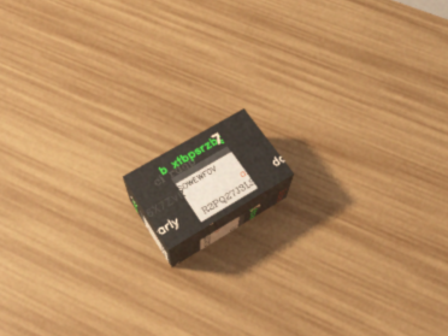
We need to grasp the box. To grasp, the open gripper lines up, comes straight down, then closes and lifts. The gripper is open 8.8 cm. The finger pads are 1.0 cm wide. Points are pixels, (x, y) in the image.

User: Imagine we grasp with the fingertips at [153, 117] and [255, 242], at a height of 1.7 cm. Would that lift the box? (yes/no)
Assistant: yes
